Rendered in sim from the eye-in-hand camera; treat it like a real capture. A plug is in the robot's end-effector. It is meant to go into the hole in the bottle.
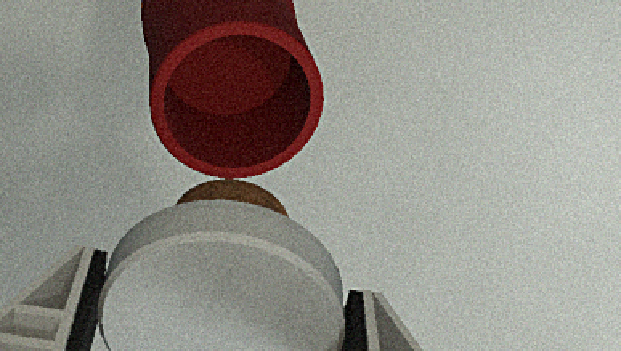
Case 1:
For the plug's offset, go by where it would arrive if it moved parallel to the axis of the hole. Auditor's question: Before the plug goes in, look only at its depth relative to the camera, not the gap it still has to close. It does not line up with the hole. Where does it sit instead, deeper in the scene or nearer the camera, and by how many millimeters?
Deeper in the scene, 17.6 mm
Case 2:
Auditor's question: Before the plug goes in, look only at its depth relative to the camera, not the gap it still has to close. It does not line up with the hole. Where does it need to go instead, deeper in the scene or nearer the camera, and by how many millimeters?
Nearer the camera, 17.6 mm
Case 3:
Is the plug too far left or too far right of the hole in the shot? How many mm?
Left, 6.0 mm
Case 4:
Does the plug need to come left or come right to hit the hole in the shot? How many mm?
Right, 6.0 mm
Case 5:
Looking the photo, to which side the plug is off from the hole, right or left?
Left
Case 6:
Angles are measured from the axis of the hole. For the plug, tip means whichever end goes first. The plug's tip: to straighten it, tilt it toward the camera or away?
Away, by 6°.
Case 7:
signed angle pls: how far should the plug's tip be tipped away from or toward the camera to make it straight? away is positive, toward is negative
+6°
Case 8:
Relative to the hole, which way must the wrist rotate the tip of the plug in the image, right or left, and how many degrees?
Left, 10 degrees
